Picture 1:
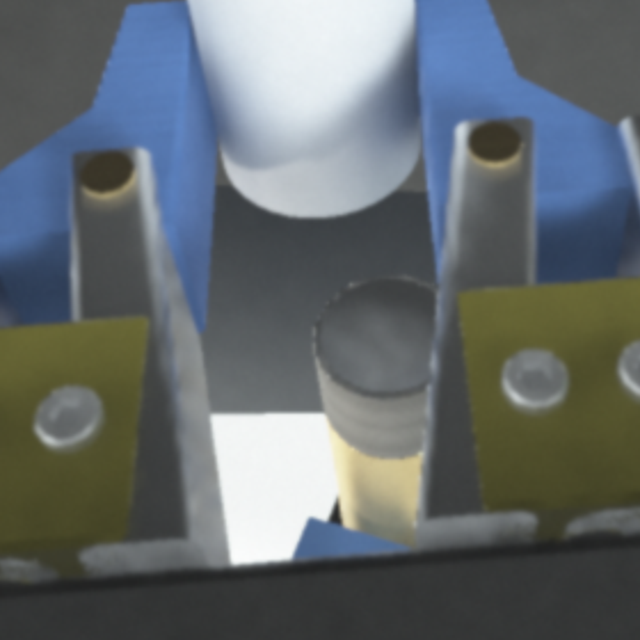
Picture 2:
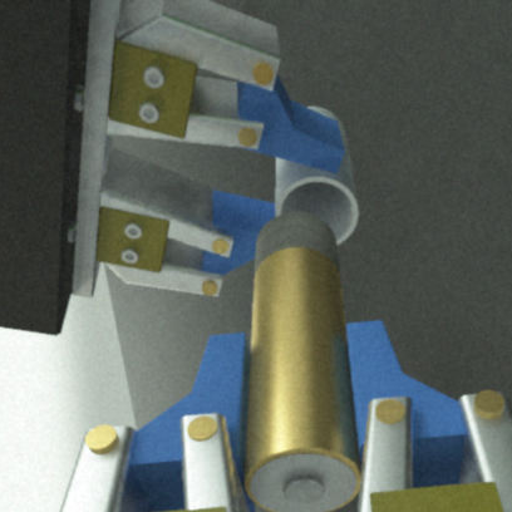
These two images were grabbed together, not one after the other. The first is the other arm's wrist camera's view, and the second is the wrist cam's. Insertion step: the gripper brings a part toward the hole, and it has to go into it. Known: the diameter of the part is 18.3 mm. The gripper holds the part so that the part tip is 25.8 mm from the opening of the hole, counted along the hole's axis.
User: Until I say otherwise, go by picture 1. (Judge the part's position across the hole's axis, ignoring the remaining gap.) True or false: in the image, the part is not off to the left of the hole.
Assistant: True
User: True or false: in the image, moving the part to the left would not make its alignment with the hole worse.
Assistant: True
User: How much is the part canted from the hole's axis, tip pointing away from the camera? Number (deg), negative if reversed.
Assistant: 0
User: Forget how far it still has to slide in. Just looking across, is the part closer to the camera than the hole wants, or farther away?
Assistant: closer
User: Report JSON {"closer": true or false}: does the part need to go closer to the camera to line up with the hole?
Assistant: {"closer": false}
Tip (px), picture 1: x=388, y=332
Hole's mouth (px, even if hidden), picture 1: x=321, y=142
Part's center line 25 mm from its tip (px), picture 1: x=398, y=441
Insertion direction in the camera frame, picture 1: [-0.05, -0.73, -0.68]
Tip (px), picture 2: x=296, y=246
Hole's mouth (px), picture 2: x=317, y=215
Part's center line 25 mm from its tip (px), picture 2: x=298, y=318
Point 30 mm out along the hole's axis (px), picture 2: x=322, y=284
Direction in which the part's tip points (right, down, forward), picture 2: [-0.08, -0.71, 0.70]
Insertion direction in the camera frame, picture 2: [-0.08, -0.71, 0.70]
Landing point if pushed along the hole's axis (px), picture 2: x=295, y=189
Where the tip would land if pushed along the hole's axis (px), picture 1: x=375, y=189
